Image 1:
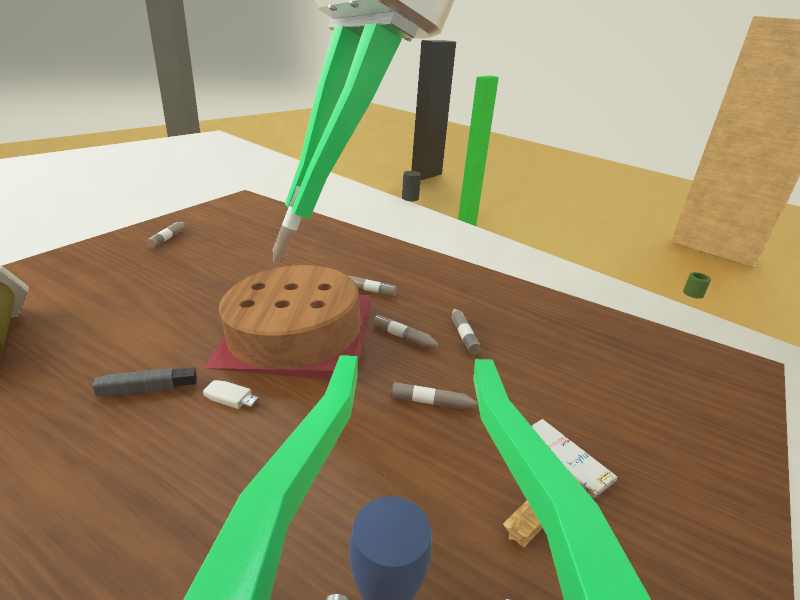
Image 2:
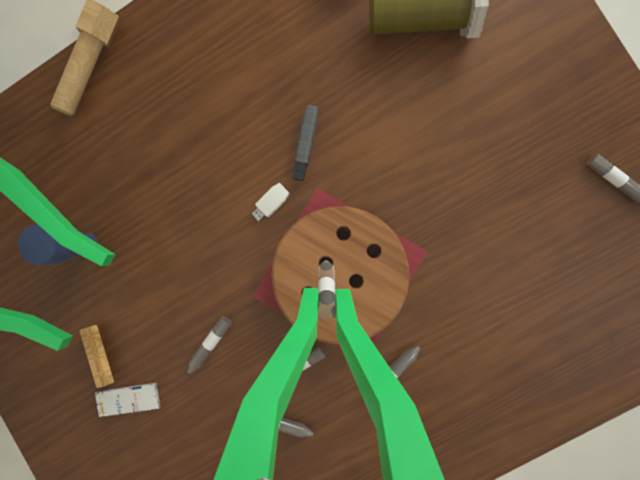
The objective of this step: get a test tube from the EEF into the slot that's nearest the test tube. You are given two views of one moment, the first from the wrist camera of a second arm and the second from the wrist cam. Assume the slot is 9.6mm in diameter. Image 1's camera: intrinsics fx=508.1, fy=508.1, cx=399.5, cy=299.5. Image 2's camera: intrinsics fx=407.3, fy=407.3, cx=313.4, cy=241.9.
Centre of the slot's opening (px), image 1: (282, 303)
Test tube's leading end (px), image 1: (275, 264)
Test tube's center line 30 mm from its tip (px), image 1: (292, 219)
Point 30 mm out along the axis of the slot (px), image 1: (275, 261)
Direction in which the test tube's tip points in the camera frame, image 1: [-0.40, 0.88, 0.24]
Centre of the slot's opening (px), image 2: (325, 263)
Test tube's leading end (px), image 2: (326, 262)
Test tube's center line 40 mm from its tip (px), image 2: (326, 300)
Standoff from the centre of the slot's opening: 27.7 mm
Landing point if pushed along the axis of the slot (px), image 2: (327, 263)
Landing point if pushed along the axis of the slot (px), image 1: (281, 303)
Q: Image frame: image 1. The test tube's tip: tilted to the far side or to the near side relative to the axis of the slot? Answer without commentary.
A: Near side
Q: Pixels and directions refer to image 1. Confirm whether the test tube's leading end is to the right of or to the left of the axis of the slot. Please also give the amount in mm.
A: Left, 0.5 mm
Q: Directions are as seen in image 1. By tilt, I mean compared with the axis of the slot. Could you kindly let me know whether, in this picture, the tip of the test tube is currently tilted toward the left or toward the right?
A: The tip is tilted toward the left.
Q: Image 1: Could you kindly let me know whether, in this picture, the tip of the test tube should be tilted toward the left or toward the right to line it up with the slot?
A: The tip should be tilted toward the right.
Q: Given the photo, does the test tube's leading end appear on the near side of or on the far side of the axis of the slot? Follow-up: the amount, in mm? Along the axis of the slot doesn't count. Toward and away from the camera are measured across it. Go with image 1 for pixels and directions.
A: Far side, 0.8 mm
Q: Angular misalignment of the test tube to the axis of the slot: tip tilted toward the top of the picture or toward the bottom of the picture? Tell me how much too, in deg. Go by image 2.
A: Up, 29°
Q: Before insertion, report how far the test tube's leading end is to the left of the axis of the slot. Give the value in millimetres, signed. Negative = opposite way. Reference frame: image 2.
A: -0.9
